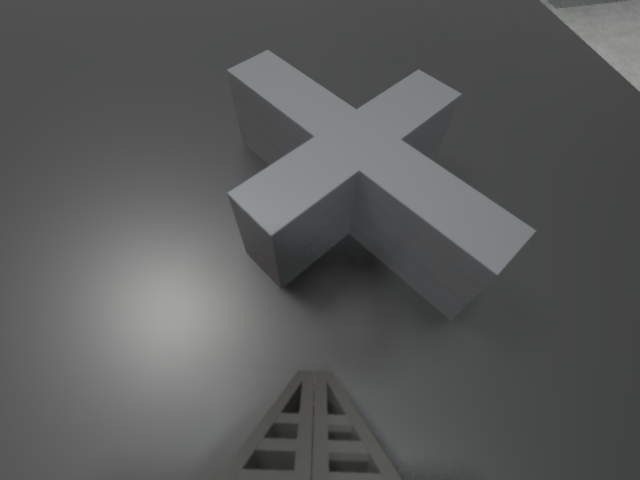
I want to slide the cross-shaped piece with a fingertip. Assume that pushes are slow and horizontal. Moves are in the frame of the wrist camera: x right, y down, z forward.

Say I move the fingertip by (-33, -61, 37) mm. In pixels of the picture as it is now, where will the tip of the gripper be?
(228, 180)

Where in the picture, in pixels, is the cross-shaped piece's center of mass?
(352, 175)

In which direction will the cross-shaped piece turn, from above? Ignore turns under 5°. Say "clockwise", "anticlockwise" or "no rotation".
clockwise
